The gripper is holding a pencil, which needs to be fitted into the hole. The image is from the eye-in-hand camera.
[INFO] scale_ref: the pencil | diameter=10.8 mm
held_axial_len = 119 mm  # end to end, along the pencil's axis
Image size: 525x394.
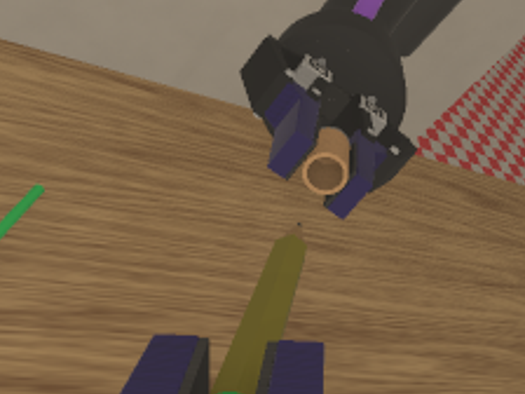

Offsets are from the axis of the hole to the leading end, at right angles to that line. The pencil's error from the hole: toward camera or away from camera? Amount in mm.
Toward camera, 4 mm.

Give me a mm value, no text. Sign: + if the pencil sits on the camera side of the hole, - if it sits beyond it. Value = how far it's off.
4

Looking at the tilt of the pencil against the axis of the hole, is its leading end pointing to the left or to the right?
Right

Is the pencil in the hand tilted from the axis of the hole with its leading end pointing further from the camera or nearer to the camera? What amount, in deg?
10 deg further

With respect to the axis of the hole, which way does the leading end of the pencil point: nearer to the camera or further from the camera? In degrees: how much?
10 deg further
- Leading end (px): [299, 224]
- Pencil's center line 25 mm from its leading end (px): [290, 251]
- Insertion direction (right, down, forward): [0.00, -0.33, 0.95]
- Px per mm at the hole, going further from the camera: 2.3
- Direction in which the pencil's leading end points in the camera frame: [0.02, -0.15, 0.99]
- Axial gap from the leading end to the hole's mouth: 50 mm
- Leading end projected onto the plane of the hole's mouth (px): [311, 162]
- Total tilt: 10 deg
